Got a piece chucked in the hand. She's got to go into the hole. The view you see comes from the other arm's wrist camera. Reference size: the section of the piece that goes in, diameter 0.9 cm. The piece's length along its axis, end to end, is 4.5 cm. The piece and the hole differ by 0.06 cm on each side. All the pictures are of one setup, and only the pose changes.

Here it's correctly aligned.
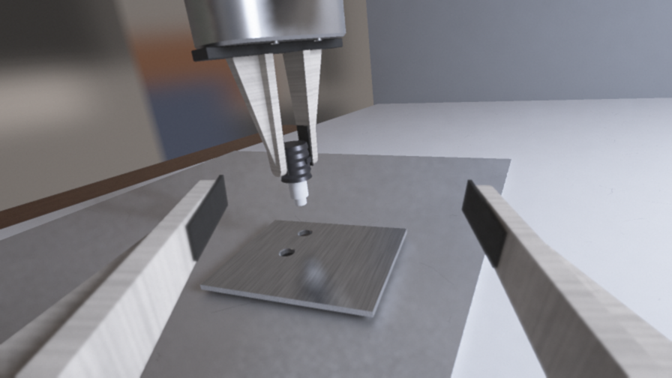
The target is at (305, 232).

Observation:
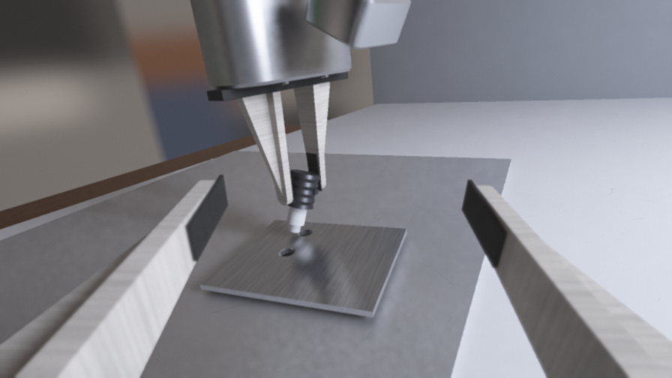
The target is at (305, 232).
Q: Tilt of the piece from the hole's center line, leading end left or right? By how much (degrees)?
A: left, 19 degrees
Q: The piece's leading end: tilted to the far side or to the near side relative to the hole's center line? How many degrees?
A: near side, 8 degrees
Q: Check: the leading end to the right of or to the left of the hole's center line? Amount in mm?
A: left, 8.1 mm
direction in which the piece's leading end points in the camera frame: [-0.20, 0.97, 0.15]

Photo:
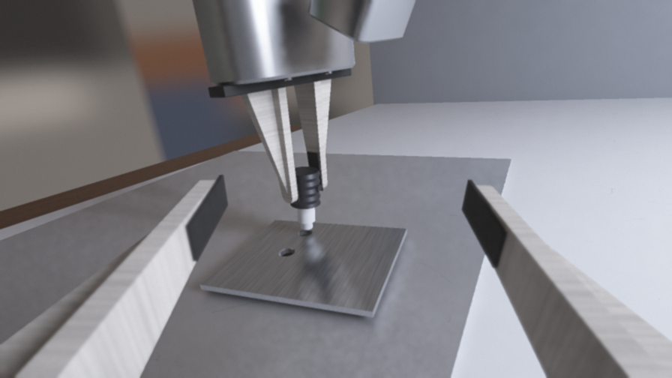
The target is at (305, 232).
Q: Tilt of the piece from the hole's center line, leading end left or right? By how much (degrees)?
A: left, 5 degrees
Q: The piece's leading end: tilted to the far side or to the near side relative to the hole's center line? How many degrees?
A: far side, 2 degrees
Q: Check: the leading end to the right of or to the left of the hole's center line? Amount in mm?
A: right, 1.8 mm
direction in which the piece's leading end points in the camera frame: [0.01, 0.93, 0.36]

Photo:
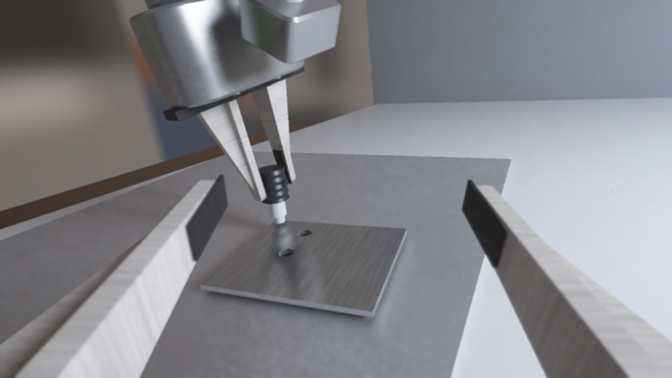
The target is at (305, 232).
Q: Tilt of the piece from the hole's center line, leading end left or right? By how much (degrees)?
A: 0 degrees
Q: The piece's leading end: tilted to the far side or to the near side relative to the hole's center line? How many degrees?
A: 0 degrees
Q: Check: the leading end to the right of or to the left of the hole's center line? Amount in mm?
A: left, 17.8 mm
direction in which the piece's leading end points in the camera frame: [0.11, 0.93, 0.34]

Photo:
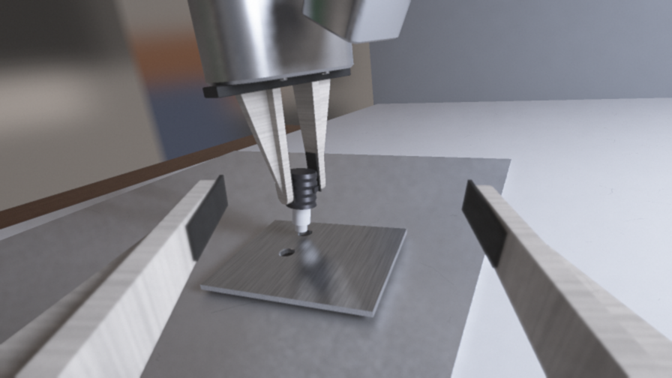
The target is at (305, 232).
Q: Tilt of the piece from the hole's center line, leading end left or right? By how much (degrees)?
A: left, 9 degrees
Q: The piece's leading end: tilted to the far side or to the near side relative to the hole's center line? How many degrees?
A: near side, 3 degrees
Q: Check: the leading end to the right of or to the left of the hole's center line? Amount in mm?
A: left, 2.6 mm
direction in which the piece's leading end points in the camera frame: [-0.04, 0.96, 0.28]

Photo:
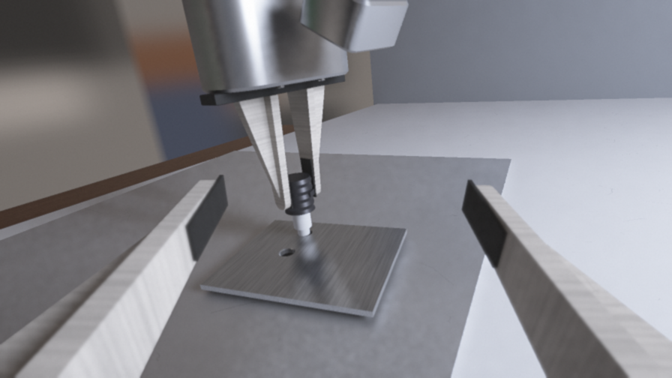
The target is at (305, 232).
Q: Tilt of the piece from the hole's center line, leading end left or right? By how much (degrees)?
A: 0 degrees
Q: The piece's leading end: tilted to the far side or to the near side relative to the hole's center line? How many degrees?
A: 0 degrees
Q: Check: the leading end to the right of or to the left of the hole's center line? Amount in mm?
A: left, 0.9 mm
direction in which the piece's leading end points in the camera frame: [0.11, 0.93, 0.34]

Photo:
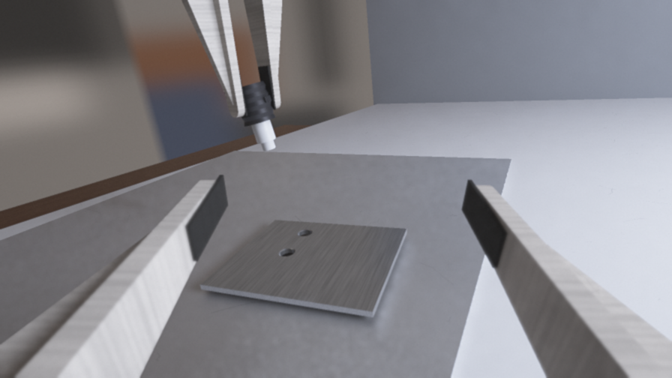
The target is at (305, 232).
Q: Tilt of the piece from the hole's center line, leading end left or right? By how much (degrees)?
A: right, 9 degrees
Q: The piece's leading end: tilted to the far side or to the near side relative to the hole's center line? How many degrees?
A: near side, 4 degrees
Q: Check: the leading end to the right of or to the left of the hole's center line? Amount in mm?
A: left, 15.4 mm
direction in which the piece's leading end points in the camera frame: [0.27, 0.92, 0.30]

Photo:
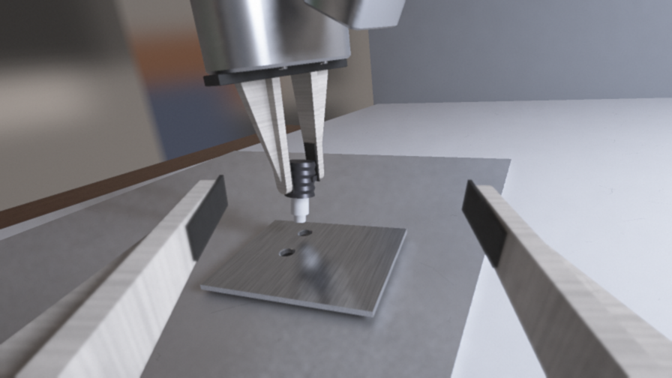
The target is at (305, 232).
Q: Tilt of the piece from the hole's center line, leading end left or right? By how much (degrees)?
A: left, 9 degrees
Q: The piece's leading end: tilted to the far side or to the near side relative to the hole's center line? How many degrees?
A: near side, 7 degrees
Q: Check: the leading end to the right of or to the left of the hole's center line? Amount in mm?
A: left, 2.7 mm
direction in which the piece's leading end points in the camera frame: [-0.03, 0.98, 0.21]
